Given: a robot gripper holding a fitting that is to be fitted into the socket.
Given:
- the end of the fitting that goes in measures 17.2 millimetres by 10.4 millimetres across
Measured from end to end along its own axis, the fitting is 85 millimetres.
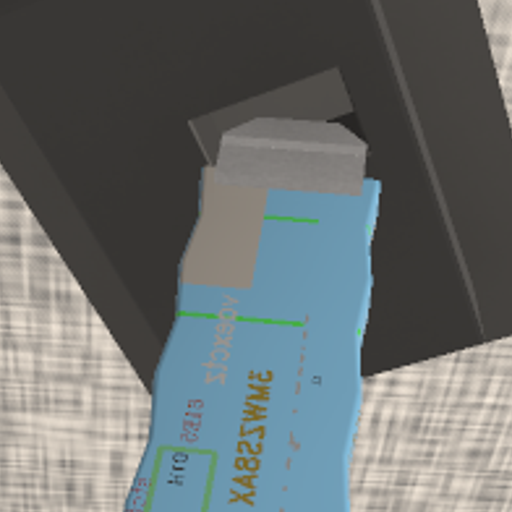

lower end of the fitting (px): (298, 139)
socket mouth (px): (281, 137)
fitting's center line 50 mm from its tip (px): (249, 451)
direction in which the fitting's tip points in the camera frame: [0.13, -0.79, 0.60]
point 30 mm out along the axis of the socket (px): (287, 288)
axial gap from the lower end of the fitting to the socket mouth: 2 mm
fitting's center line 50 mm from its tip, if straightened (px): (316, 425)
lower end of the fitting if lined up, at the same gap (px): (281, 146)
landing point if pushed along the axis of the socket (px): (297, 131)
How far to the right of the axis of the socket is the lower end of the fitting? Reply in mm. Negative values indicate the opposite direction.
+2
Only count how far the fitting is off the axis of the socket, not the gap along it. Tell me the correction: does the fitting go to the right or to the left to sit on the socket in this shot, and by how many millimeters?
To the left, 2 millimeters
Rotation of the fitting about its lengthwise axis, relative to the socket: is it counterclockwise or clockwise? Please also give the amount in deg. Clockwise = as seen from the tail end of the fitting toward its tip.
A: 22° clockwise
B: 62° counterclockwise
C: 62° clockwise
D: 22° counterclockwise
A
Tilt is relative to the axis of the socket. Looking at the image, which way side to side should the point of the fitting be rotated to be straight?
Left
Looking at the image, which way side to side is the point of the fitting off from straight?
Right
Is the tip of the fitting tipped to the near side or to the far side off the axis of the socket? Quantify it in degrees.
near side, 5°
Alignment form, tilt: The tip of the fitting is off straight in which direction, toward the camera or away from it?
The tip is off straight by 5° toward the camera.
